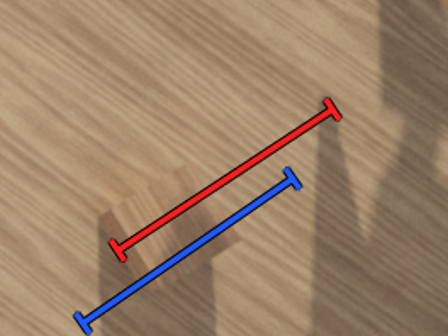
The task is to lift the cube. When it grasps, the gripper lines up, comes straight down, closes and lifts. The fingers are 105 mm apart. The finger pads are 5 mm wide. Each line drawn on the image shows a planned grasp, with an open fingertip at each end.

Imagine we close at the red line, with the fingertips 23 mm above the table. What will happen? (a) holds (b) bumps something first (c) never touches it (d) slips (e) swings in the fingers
a
